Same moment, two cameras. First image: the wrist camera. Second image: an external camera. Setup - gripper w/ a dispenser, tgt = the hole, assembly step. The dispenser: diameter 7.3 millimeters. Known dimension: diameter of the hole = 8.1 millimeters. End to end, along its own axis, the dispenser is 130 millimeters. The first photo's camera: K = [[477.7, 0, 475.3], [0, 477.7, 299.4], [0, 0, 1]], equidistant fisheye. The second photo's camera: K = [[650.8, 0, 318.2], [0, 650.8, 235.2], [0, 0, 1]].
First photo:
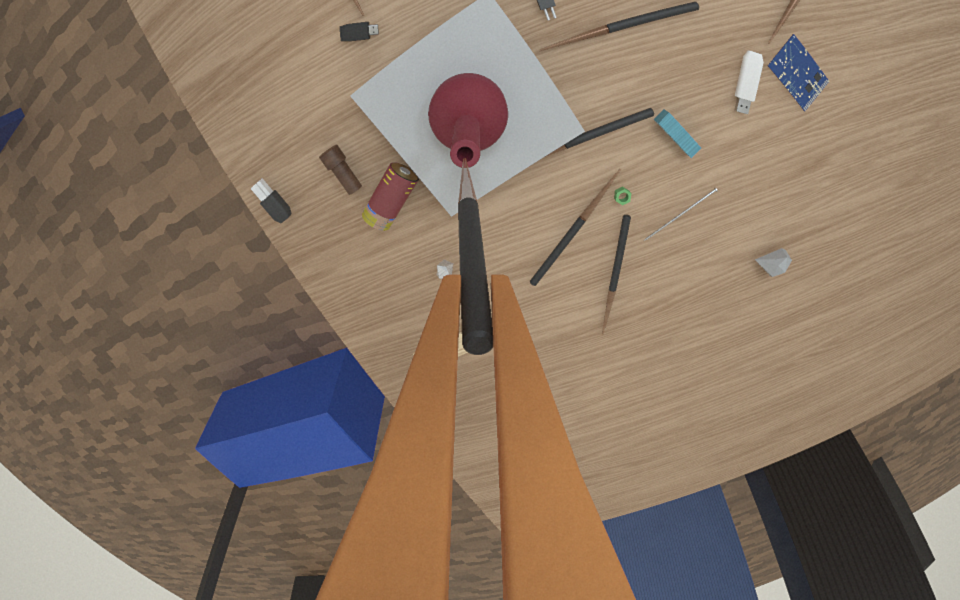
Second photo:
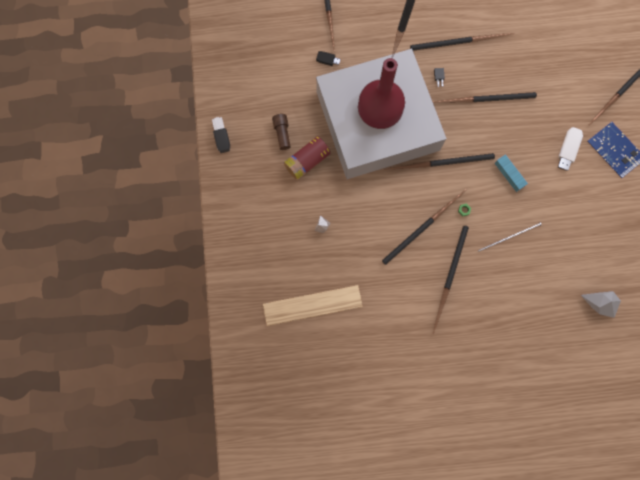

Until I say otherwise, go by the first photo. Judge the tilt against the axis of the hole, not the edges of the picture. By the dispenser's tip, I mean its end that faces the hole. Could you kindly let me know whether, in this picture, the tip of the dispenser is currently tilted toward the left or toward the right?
The tip is tilted toward the left.

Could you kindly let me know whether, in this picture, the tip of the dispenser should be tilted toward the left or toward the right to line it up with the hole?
The tip should be tilted toward the right.

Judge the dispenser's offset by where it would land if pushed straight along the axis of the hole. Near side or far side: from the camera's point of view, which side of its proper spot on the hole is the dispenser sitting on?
Near side

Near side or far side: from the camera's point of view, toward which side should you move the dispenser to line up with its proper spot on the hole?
Far side
